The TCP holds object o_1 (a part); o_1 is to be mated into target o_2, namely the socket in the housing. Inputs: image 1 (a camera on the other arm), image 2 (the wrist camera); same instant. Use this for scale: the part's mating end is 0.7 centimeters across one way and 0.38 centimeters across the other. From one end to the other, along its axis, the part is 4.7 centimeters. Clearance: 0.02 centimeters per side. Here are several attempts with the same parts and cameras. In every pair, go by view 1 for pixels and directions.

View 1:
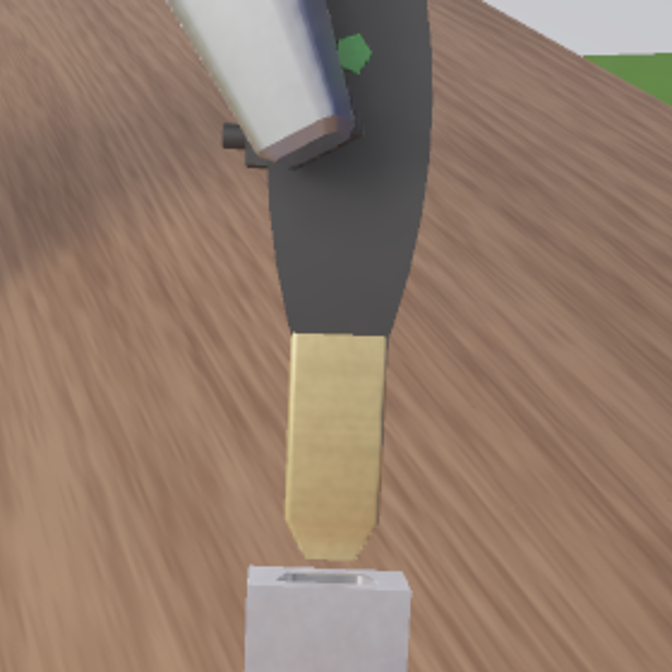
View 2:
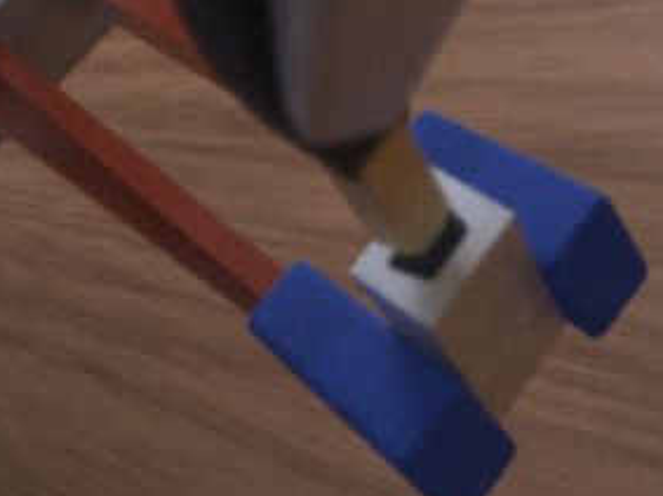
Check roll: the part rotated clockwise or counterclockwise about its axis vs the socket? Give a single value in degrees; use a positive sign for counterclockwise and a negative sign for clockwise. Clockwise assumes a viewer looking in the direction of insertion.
0
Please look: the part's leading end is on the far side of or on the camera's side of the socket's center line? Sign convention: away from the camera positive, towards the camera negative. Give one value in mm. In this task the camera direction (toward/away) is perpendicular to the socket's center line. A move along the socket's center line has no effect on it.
0.0
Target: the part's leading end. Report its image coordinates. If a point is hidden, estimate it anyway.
(329, 557)
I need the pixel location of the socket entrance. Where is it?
(327, 577)
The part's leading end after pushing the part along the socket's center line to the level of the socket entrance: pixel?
(328, 578)
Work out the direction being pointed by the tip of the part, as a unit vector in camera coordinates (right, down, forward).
[-0.04, 0.97, 0.26]
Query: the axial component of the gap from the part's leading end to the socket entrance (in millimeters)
1.5

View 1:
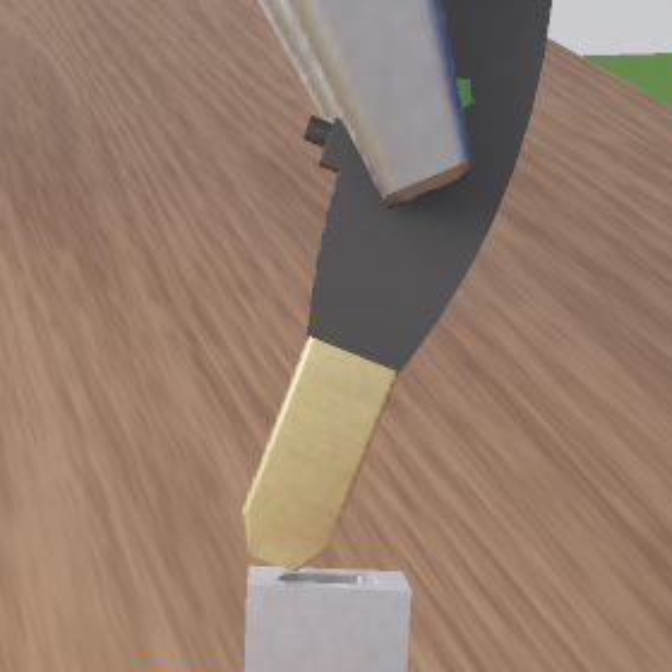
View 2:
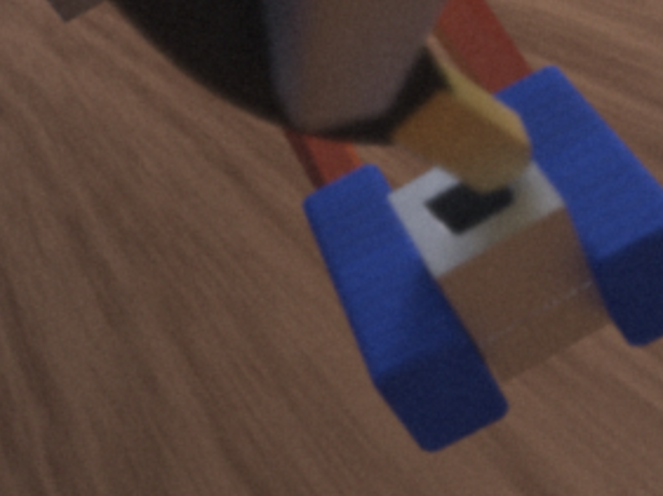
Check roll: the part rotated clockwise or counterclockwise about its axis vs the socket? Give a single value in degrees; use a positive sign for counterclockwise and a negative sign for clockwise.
0
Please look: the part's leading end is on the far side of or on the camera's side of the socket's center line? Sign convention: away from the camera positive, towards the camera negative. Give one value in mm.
-0.1
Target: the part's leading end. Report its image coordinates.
(272, 561)
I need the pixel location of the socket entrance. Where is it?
(327, 577)
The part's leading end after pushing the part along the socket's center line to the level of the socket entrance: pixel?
(271, 575)
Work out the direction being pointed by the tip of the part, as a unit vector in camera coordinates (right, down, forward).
[-0.36, 0.90, 0.24]
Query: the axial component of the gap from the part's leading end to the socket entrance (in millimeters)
1.1

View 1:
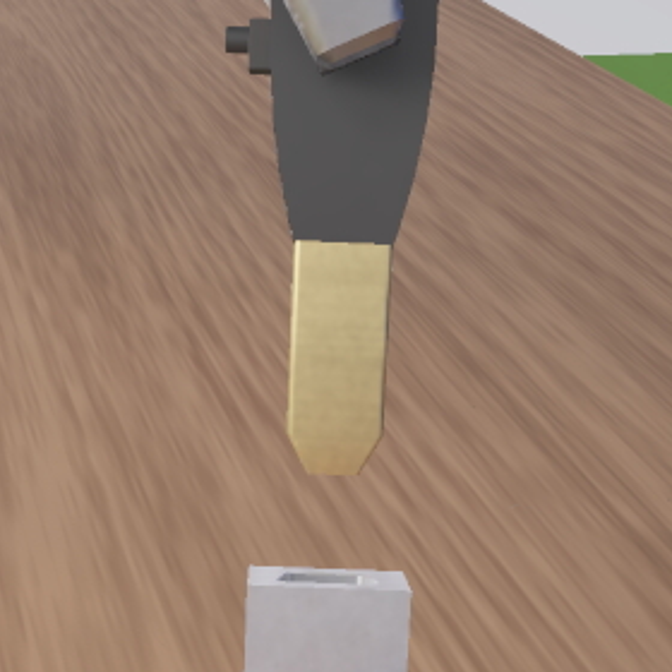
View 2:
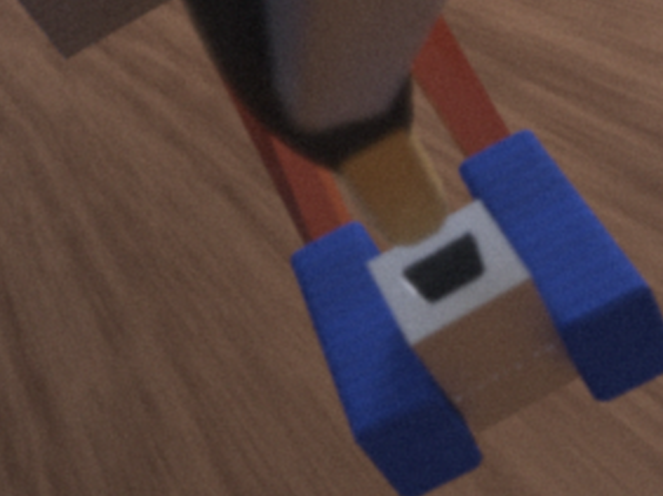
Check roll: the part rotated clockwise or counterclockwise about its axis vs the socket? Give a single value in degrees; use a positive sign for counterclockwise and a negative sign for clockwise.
0
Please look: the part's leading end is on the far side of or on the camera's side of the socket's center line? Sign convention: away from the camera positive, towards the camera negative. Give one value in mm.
0.0
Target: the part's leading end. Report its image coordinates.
(332, 473)
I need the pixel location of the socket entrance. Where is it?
(327, 577)
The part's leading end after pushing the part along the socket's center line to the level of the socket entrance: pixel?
(327, 577)
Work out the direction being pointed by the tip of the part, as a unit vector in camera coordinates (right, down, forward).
[-0.04, 0.97, 0.25]
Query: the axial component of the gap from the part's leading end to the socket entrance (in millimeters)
7.8
